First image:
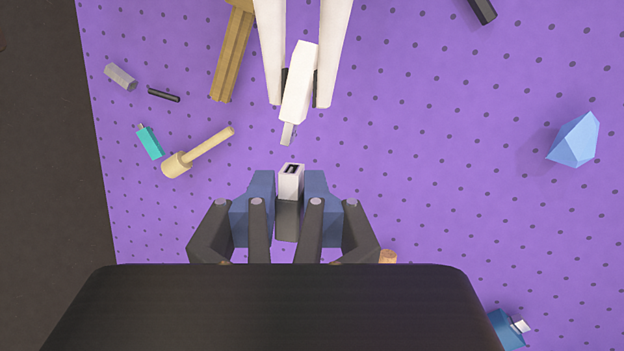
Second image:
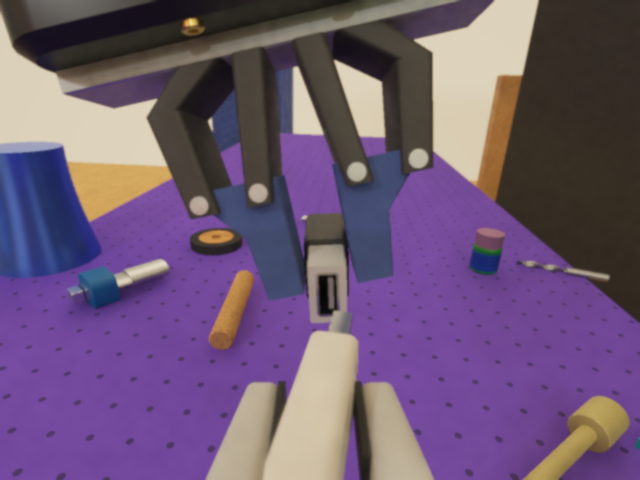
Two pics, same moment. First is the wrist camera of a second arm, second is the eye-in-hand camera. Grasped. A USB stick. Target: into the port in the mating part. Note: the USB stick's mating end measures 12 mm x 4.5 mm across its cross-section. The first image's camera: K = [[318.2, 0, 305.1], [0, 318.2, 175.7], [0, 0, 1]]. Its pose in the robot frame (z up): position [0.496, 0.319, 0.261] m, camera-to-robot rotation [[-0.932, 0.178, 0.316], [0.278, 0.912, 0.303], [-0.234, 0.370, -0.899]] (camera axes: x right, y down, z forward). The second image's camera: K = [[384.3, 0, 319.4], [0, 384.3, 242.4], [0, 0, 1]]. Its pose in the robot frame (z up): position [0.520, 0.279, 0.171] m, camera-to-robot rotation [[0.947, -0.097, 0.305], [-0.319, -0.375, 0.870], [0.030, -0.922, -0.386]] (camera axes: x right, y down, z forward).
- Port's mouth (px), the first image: (291, 168)
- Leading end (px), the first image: (287, 142)
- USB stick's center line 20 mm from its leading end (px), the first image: (296, 103)
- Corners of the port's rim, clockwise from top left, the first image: (289, 164), (298, 165), (294, 173), (284, 172)
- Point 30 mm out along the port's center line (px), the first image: (293, 108)
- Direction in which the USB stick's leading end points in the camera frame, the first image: [-0.24, 0.89, 0.39]
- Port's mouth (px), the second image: (327, 295)
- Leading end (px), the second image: (342, 331)
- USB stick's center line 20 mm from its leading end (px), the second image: (327, 395)
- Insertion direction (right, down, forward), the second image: [0.00, -0.41, 0.91]
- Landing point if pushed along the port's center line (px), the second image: (340, 303)
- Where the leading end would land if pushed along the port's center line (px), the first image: (286, 166)
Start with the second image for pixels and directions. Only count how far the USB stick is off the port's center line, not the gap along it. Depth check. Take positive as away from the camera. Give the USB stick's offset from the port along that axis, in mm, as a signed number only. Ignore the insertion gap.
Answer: +2.8
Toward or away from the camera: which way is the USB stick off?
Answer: Away from the camera
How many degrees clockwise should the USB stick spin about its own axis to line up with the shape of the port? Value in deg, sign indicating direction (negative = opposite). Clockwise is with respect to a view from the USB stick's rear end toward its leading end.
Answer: -2
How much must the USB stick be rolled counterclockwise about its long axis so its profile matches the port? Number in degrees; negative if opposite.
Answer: +2
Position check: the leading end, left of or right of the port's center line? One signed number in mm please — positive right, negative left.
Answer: +3.1
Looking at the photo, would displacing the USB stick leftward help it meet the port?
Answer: Yes
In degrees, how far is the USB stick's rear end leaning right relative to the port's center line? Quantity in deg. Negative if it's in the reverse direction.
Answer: -12
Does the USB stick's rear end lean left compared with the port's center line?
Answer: Yes
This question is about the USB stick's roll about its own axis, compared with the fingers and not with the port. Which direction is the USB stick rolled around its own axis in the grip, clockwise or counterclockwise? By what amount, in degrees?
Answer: 0 deg
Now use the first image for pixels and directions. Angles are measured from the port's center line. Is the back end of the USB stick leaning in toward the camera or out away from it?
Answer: toward
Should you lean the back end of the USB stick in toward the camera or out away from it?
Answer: away
